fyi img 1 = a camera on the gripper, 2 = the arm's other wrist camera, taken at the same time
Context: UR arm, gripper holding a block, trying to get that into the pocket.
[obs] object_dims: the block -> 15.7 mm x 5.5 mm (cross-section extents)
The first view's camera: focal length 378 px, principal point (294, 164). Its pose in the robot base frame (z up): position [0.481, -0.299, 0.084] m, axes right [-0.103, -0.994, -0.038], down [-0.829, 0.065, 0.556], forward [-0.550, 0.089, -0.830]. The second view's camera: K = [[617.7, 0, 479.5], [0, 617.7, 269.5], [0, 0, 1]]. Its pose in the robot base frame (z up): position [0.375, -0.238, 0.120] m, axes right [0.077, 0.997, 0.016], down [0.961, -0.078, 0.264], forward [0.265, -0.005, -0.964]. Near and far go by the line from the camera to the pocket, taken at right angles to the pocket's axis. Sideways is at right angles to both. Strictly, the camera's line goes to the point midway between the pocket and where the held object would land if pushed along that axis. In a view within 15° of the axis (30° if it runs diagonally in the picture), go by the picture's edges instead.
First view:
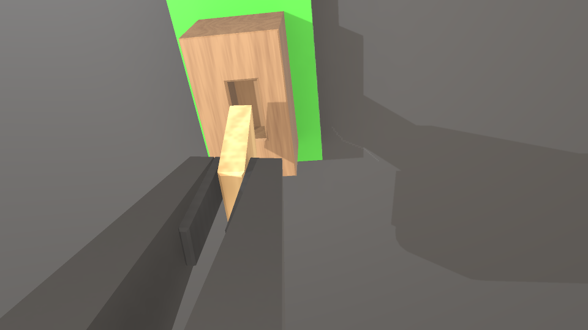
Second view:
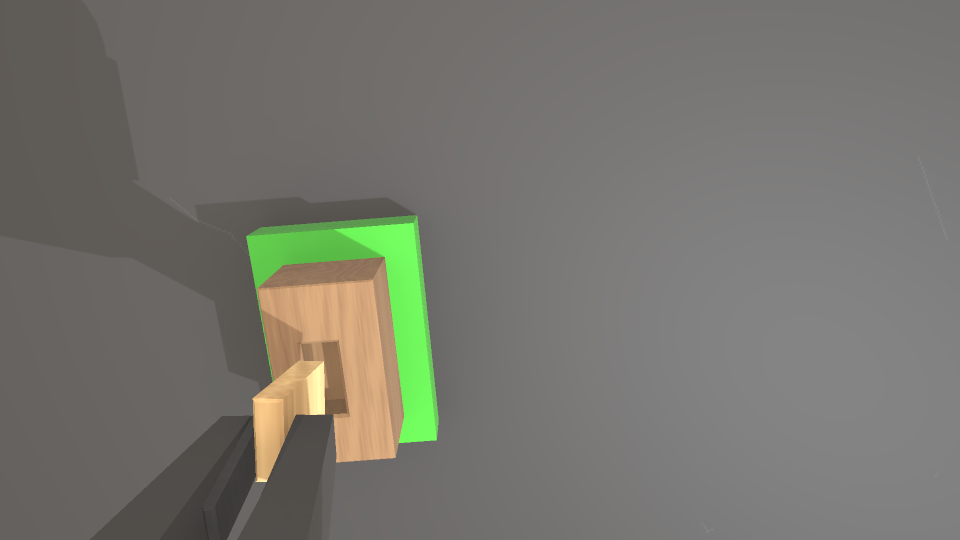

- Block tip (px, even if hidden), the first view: (244, 128)
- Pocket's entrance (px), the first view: (247, 112)
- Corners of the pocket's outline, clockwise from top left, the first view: (226, 82), (256, 80), (266, 139), (239, 141)
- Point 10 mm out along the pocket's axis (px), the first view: (242, 128)
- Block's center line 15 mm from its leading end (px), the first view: (239, 166)
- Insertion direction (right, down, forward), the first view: [0.04, -0.56, 0.83]
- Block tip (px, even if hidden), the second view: (313, 394)
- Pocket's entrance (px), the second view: (323, 380)
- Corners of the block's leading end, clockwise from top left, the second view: (302, 362), (322, 363), (323, 426), (304, 426)
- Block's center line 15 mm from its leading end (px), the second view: (289, 419)
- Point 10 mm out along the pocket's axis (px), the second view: (313, 400)
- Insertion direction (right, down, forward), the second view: [-0.02, -0.26, 0.96]
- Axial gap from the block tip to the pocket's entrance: 0.87 cm
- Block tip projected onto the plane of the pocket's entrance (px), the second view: (322, 377)
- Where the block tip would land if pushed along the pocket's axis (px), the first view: (248, 114)
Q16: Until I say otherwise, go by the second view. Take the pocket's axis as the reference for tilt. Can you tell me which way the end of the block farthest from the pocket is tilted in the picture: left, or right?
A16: Left
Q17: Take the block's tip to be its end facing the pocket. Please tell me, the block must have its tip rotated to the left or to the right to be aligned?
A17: To the left.
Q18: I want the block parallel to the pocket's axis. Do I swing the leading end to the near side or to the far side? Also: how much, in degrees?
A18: 5.5 degrees to the near side
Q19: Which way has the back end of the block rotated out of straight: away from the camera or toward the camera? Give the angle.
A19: Toward the camera, 5.5°
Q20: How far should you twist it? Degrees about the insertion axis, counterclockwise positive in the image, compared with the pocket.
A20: +4.9
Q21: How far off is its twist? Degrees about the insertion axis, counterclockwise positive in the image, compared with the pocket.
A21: -4.9
